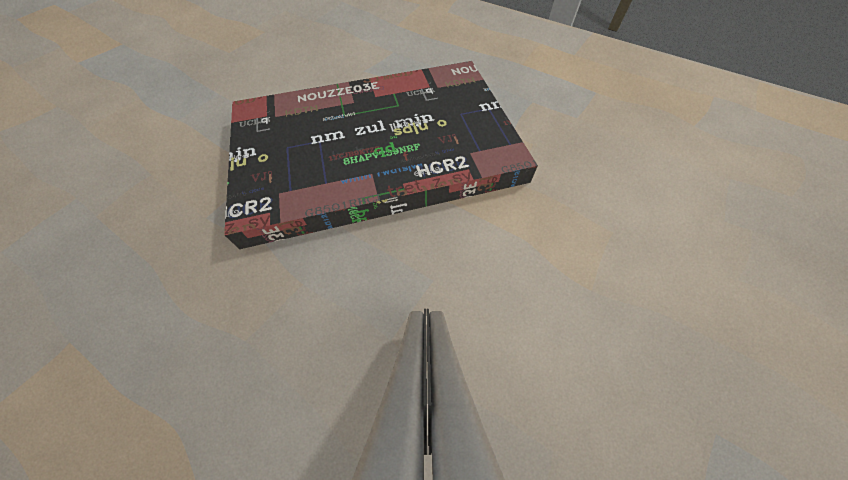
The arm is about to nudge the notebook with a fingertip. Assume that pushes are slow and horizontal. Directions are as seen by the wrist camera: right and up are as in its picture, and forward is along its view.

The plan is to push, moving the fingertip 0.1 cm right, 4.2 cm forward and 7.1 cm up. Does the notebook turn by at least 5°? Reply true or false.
true

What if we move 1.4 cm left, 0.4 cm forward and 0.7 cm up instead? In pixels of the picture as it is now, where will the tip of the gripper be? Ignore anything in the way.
(387, 301)

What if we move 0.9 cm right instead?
(451, 325)
